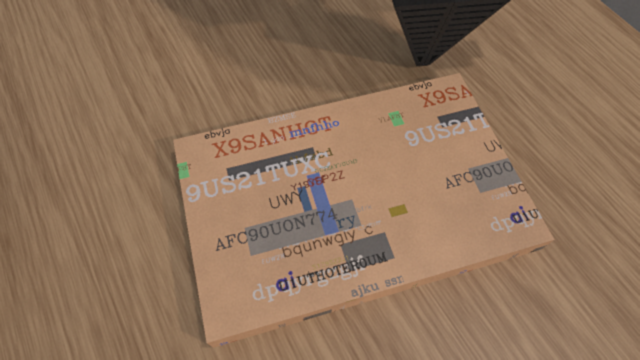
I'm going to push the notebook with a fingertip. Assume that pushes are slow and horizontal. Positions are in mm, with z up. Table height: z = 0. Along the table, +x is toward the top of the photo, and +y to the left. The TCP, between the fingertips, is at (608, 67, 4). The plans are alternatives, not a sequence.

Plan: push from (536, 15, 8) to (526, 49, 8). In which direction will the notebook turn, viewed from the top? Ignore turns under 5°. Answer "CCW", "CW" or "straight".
straight

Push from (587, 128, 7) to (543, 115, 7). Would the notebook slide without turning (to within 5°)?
Yes

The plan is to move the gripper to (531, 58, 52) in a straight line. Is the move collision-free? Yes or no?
Yes
